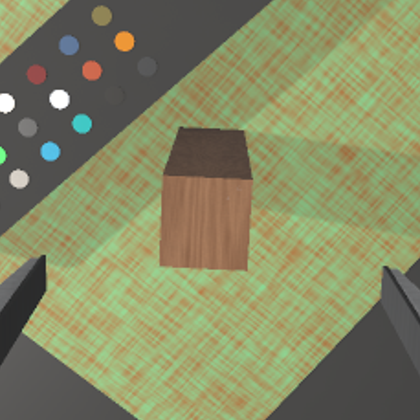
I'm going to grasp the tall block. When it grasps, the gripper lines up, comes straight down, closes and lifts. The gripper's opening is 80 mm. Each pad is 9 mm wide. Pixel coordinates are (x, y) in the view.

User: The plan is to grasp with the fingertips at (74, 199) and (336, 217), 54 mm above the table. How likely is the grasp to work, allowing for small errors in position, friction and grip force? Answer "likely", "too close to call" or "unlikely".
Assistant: likely
